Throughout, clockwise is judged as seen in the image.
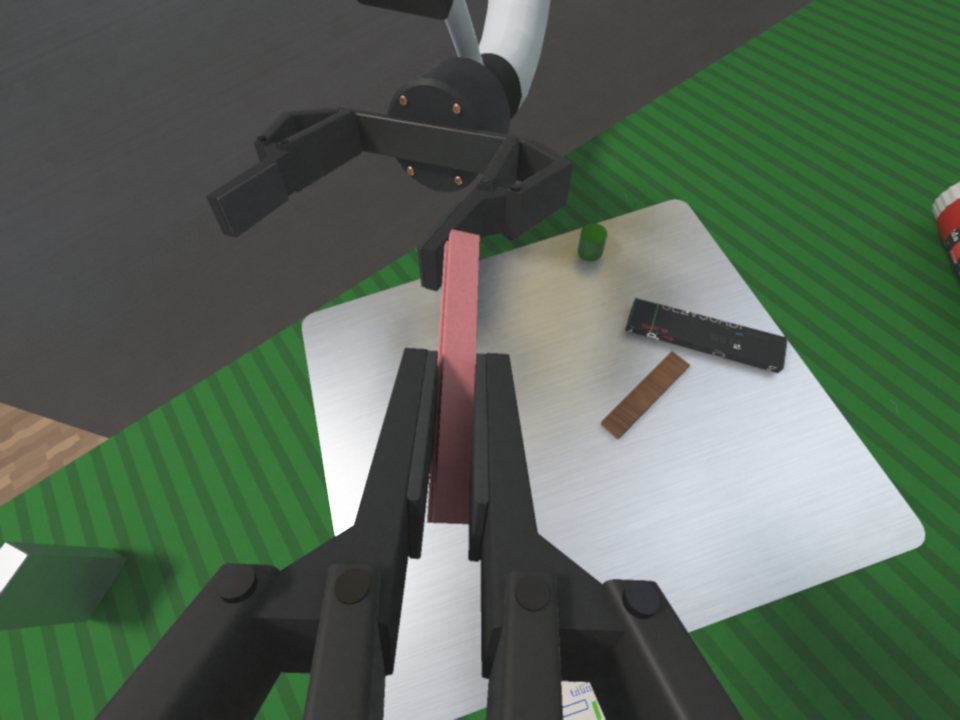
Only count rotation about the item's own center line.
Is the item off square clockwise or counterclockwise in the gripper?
Clockwise
